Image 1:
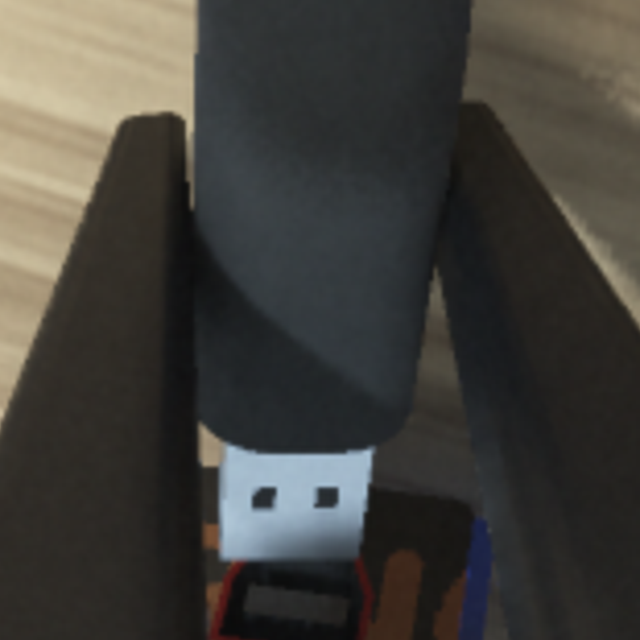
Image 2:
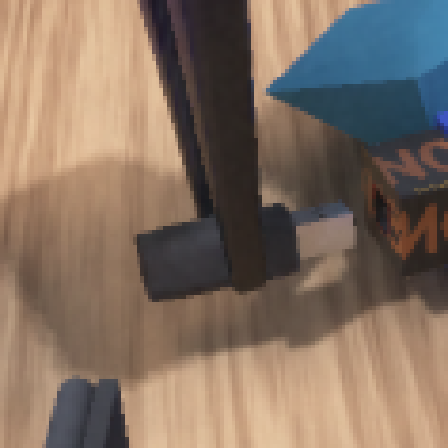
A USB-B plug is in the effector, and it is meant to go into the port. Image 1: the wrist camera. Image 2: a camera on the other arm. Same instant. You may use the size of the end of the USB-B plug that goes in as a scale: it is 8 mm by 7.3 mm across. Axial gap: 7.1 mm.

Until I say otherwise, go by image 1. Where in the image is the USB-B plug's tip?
(285, 513)
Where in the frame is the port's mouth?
(296, 596)
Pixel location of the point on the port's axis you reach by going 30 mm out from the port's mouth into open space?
(298, 222)
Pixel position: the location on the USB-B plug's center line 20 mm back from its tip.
(307, 264)
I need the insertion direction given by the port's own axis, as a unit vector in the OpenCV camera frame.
[0.01, 0.72, 0.69]
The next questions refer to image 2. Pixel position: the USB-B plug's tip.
(350, 224)
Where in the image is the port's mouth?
(382, 212)
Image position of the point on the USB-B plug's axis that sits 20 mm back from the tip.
(251, 245)
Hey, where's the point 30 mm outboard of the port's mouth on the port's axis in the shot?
(237, 249)
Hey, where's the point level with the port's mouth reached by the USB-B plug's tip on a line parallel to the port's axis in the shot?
(383, 216)
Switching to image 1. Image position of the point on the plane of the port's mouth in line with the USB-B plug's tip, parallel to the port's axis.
(285, 589)
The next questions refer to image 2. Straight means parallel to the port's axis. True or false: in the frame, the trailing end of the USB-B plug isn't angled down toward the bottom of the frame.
True
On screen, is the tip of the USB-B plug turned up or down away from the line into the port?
down
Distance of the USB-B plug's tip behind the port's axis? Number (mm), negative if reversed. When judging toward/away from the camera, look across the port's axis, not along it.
0
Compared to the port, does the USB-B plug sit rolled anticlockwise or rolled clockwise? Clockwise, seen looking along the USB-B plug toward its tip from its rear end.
anticlockwise
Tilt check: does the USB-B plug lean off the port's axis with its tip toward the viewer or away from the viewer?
toward
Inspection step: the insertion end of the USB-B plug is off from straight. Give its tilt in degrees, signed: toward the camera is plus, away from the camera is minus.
2.5°
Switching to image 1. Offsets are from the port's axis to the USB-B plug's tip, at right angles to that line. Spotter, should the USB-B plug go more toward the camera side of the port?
Yes
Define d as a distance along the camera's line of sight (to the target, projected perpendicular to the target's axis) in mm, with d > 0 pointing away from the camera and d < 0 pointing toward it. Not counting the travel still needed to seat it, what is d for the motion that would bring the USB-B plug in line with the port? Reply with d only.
-1
